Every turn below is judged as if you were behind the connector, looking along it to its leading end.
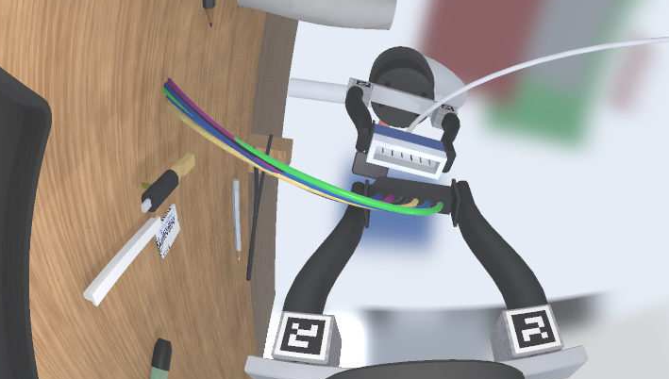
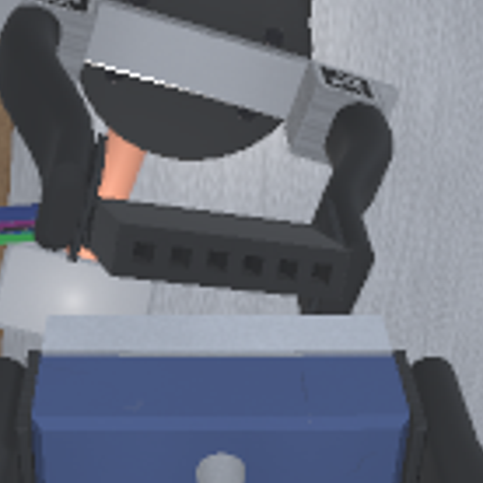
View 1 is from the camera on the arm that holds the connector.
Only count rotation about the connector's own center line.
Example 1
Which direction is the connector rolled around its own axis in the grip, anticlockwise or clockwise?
Clockwise
